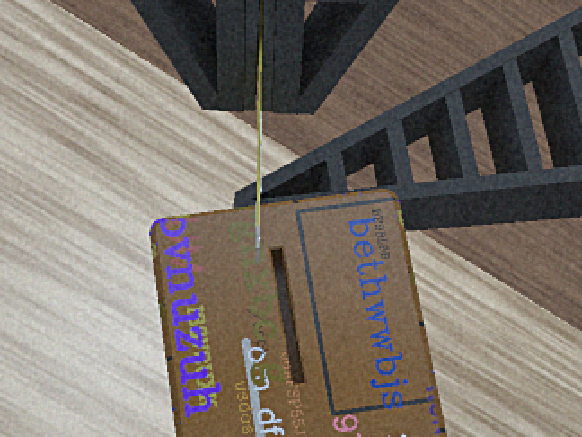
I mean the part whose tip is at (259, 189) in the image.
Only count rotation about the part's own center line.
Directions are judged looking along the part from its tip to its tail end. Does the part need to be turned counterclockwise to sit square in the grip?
Yes

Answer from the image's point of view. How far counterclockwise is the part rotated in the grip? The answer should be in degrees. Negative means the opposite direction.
1.6

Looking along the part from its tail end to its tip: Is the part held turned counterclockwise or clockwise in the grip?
Counterclockwise
